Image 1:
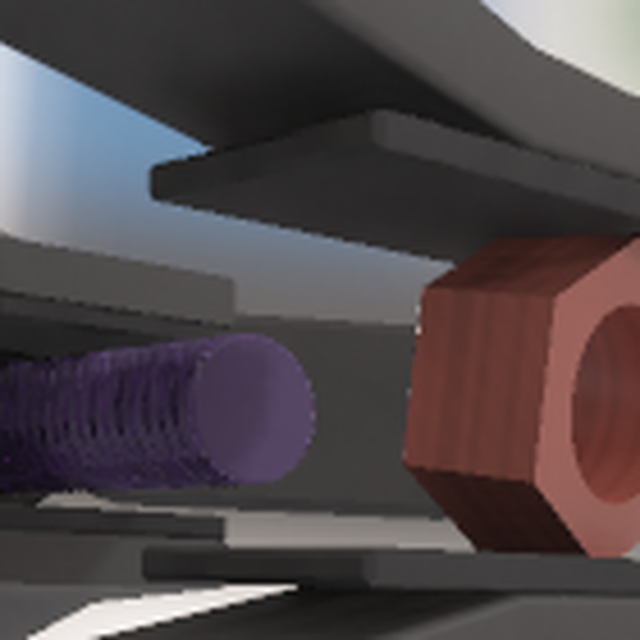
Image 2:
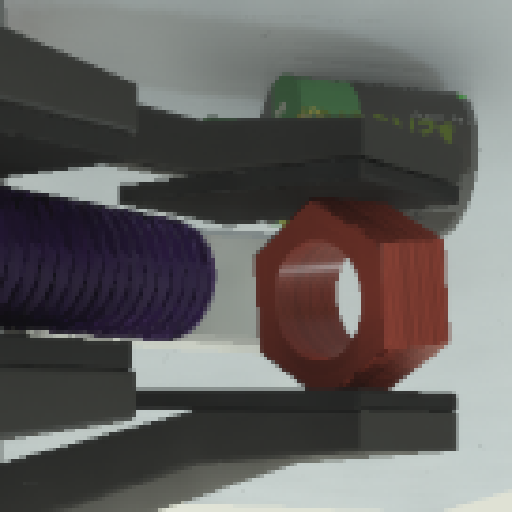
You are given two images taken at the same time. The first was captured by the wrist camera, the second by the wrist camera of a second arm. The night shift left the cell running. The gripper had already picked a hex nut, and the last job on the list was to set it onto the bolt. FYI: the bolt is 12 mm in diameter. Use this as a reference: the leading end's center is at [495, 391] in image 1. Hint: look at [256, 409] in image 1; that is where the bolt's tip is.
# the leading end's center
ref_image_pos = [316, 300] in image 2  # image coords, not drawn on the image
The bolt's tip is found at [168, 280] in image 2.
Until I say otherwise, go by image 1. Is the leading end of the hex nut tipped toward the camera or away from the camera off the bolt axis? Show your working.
If it were straight, the hex nut would be seen about 44° from end-on
It's seen about 55° from end-on
Its tail end leans 55 - 44 = 11° away from the camera, so its leading end points toward the camera
Answer: Toward

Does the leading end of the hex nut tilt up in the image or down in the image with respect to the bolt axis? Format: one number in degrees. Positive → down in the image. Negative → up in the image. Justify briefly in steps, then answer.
Leading end at [495, 391]
10 mm back along its center line: [622, 404]
If it were straight, that would be at [603, 382]
The difference has a component of 24.0 px down in the image
At about 15.68 px/mm, that's 24.0 / 15.68 = 1.5 mm
Its tail end leans asin(1.5 / 10) = 9° that way, so its leading end points up in the image
Answer: -9

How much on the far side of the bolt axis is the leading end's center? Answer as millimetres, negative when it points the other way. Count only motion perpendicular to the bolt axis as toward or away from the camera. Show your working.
Leading end at [495, 391], bolt at [256, 409]
Gap along the axis ≈ 26.3 mm
Pushed straight on, it lands at [259, 409]
Its miss has a component of 2.5 px away from the camera
Scale that way ≈ 10.72 px/mm
Offset = 2.5 / 10.72 = 0.2 mm
Answer: 0.2
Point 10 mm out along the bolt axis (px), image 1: [339, 402]
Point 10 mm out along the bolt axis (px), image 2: [228, 289]
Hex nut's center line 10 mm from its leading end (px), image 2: [378, 295]
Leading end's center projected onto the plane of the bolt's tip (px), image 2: [170, 280]

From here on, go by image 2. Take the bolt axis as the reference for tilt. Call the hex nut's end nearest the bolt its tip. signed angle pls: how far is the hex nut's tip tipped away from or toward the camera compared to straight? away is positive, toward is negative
+11°

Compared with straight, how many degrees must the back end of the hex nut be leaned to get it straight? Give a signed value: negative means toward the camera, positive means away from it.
+11°
